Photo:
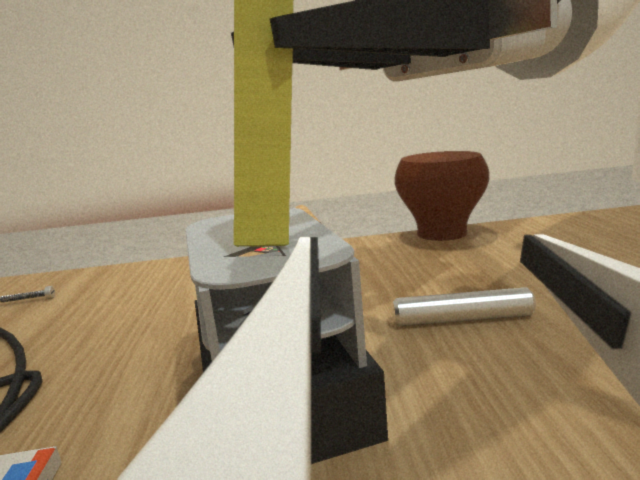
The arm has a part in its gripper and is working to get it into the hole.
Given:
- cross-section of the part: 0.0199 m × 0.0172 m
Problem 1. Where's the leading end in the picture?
[259, 244]

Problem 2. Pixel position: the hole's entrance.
[260, 250]

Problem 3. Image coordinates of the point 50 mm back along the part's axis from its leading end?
[260, 105]

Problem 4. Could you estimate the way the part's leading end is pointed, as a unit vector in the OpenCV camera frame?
[-0.03, 0.99, 0.16]

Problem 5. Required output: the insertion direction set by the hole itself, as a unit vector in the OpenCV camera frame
[0.09, 0.95, 0.29]

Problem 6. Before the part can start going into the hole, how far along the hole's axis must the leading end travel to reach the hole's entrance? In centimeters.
0.21 cm

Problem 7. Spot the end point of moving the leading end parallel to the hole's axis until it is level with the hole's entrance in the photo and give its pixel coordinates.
[260, 249]

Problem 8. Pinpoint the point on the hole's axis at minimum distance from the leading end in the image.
[259, 244]

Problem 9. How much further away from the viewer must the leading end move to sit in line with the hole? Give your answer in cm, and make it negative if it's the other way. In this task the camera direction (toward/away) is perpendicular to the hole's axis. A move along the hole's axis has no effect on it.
-0.10

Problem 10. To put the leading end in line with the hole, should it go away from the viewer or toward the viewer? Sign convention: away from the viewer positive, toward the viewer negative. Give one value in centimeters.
-0.10

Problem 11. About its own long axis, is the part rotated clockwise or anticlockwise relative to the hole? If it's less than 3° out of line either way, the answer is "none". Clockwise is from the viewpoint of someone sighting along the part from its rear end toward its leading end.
Anticlockwise

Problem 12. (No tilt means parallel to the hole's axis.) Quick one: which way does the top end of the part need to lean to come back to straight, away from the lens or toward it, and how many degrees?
Toward the lens, 6°

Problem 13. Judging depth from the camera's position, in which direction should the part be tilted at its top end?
Toward the camera's position

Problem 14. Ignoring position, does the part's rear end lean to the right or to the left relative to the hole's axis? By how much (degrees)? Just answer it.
Right, 8°
